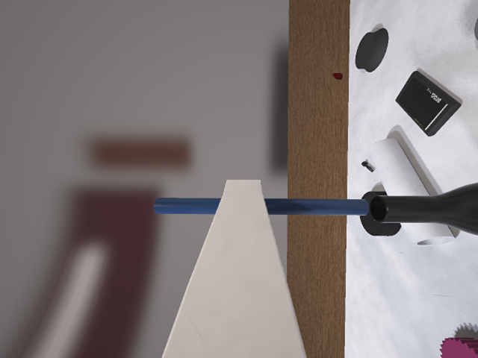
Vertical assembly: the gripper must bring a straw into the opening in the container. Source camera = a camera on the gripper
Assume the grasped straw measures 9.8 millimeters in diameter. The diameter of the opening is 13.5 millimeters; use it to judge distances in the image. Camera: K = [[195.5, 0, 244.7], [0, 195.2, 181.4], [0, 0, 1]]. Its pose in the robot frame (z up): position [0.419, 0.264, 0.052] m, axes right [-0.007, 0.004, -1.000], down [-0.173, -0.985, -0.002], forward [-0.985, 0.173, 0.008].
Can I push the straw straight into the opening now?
Not yet. Move the straw 1.3 mm toward the viewer. Then guide it straight in.
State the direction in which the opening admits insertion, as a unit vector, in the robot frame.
[0.00, 0.00, -1.00]
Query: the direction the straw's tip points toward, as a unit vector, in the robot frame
[-0.01, 0.00, -1.00]
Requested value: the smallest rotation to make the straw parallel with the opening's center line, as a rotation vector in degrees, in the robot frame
[0, 0, 0]
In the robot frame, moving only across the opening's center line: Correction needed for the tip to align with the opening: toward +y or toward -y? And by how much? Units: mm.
-y, 1.1 mm
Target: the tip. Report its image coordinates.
(363, 207)
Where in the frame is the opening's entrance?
(377, 209)
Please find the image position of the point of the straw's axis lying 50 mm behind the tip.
(281, 206)
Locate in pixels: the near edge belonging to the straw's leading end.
(369, 207)
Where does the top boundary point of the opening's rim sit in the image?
(376, 197)
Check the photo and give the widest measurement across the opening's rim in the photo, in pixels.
23 px
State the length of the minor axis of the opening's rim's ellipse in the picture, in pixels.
15 px
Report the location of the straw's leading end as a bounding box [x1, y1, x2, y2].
[359, 199, 369, 215]
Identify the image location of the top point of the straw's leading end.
(363, 199)
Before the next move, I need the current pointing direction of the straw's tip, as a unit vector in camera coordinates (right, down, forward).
[1.00, 0.01, 0.00]
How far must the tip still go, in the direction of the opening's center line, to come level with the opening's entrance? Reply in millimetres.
7.3 mm
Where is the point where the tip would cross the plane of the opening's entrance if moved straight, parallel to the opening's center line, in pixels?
(376, 207)
